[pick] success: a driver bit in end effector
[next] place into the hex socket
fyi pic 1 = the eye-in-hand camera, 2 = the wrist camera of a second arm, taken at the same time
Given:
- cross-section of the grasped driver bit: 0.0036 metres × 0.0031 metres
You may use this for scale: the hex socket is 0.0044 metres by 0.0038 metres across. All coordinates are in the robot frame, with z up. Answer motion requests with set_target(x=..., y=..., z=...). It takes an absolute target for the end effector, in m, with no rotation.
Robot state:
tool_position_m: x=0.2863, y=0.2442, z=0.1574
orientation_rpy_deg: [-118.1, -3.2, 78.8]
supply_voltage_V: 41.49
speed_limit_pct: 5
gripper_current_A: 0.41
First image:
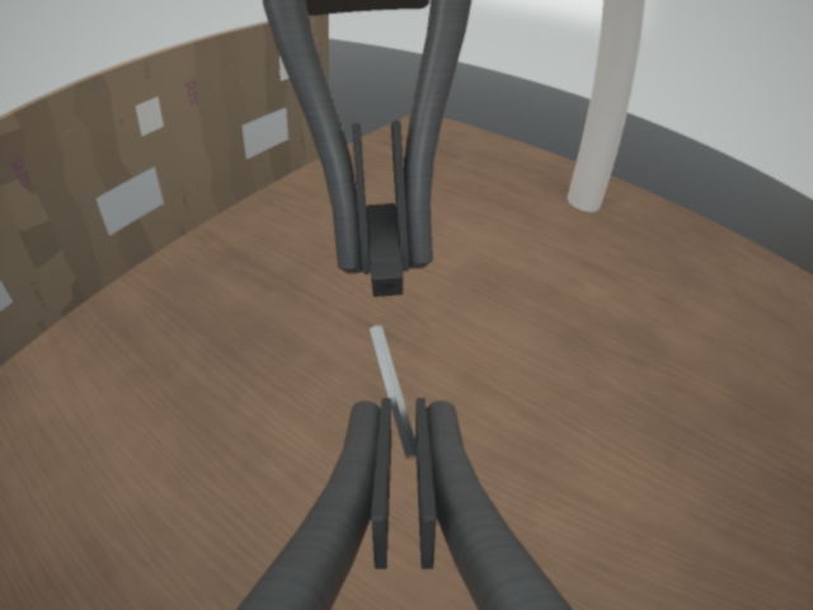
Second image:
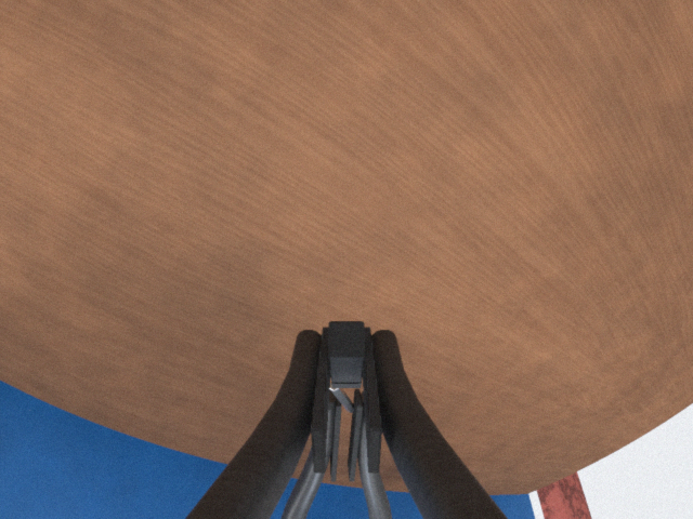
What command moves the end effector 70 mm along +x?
set_target(x=0.3563, y=0.2442, z=0.1574)

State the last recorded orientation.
[-118.1, -3.2, 78.8]
